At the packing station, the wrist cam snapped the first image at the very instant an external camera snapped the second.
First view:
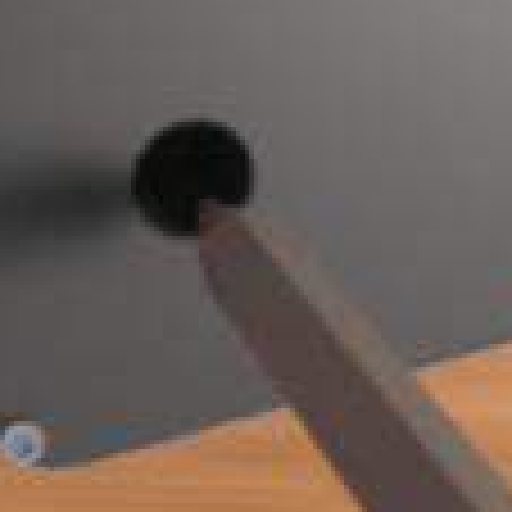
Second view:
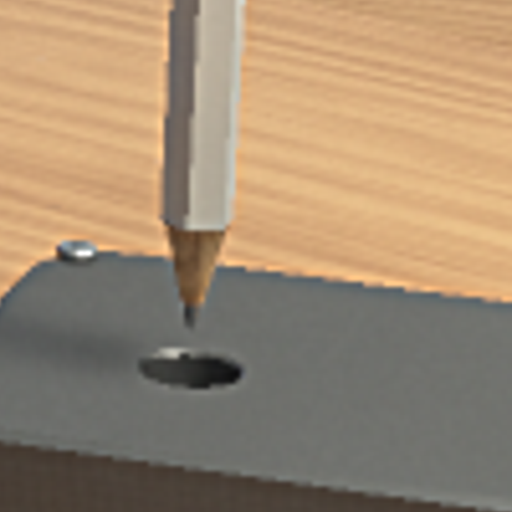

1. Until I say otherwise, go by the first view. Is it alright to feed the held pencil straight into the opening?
Yes. It's lined up and straight, so push it straight in.
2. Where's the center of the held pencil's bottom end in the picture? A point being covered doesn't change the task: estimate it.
(205, 204)
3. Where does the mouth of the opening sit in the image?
(192, 181)
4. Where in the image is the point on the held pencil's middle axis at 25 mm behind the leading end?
(277, 297)
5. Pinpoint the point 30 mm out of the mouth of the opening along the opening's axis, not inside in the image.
(276, 287)
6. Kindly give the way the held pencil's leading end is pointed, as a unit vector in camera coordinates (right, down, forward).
[-0.11, -0.35, 0.93]
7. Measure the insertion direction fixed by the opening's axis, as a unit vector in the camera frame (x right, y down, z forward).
[-0.11, -0.34, 0.93]
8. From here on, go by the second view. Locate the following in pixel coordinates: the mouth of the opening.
(191, 368)
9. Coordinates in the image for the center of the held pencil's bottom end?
(190, 328)
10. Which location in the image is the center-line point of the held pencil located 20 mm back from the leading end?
(199, 166)
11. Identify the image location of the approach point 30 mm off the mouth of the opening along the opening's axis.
(204, 126)
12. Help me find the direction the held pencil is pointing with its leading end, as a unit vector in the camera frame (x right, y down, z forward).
[-0.05, 0.97, 0.25]
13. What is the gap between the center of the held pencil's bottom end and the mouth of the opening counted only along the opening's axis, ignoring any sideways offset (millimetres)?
5.3
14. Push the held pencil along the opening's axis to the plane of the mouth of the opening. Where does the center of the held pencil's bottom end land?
(188, 370)
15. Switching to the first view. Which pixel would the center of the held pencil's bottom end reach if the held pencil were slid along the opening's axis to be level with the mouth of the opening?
(192, 187)
